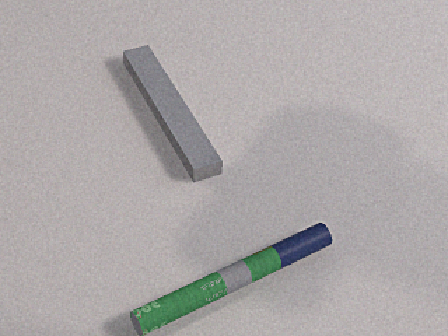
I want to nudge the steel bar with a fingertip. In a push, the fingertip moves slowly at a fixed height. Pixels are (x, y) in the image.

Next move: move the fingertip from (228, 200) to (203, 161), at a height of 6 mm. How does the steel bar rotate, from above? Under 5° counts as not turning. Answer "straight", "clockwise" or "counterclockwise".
straight

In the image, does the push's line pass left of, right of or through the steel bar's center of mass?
Through it

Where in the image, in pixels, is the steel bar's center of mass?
(169, 108)

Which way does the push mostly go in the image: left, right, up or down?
up
